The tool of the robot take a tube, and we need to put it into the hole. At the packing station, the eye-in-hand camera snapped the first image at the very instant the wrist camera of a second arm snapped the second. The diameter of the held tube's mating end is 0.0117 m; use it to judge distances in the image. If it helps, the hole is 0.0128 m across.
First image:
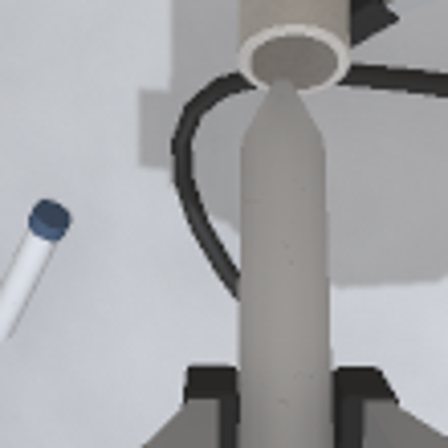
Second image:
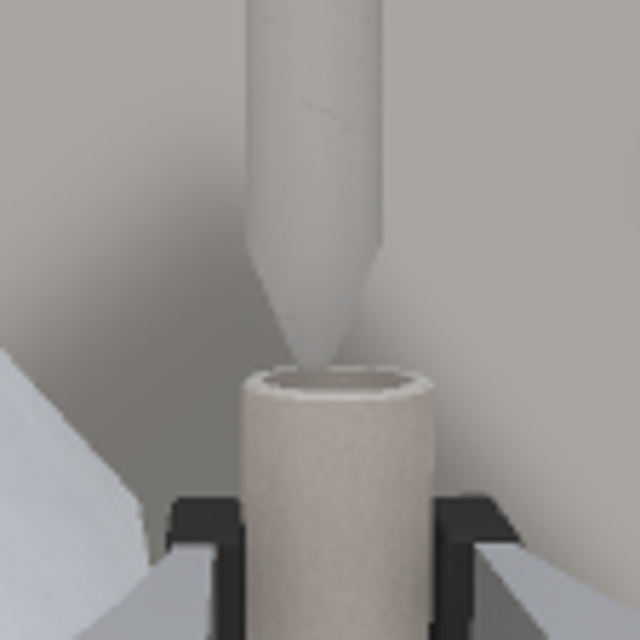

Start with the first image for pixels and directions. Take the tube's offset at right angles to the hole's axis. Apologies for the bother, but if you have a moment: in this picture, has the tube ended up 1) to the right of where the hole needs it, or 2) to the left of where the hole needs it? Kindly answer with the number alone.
2

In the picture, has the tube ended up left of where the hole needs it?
Yes

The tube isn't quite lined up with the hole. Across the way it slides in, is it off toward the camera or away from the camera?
away
